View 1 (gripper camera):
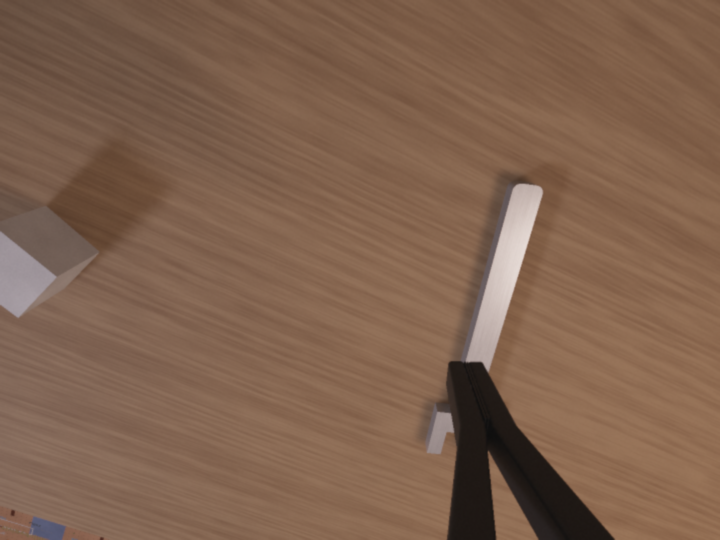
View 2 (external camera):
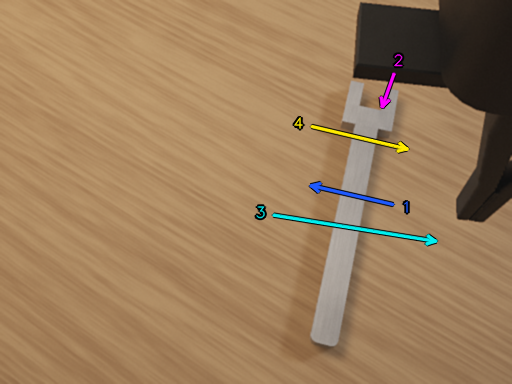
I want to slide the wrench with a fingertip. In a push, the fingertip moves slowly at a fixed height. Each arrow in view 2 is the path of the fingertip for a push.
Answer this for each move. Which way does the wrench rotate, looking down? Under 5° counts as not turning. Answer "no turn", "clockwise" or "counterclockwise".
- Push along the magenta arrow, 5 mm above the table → no turn
